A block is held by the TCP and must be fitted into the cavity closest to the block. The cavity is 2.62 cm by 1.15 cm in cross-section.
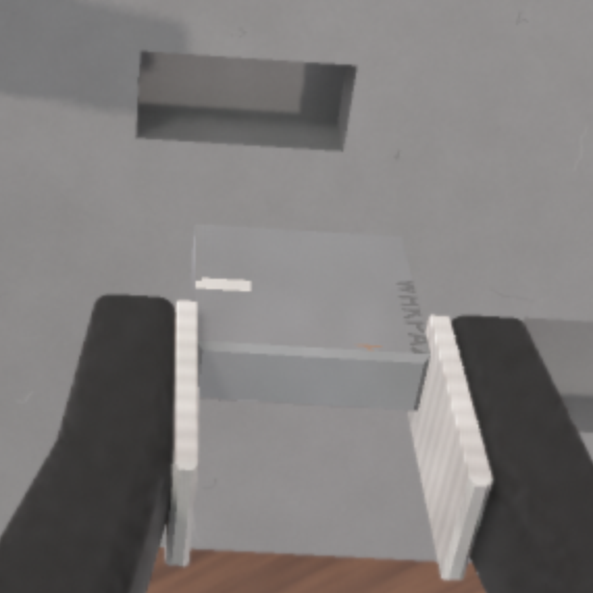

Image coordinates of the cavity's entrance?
(244, 102)

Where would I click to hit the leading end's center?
(294, 254)

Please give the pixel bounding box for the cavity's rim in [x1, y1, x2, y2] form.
[135, 51, 357, 151]

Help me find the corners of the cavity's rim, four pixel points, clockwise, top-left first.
(140, 51), (357, 65), (343, 151), (135, 138)

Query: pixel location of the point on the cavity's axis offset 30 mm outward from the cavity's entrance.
(254, 227)

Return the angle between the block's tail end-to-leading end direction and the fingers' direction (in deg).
1

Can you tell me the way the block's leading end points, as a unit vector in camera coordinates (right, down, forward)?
[0.00, -0.61, 0.79]

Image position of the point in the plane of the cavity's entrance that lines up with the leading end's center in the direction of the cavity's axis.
(277, 119)

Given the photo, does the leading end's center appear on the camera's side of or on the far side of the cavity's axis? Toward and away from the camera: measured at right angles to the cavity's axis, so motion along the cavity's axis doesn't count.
Far side

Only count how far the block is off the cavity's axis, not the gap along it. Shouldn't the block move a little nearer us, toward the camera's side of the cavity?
Yes

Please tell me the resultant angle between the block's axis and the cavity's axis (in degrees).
0
